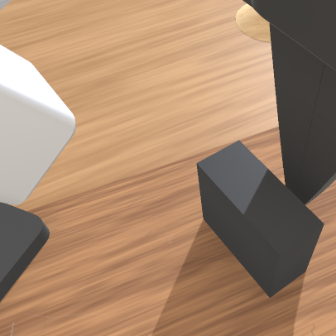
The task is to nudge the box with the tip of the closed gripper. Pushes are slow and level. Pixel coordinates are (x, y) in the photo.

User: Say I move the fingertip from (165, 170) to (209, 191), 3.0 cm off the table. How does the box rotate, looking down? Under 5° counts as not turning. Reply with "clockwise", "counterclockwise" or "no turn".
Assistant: no turn
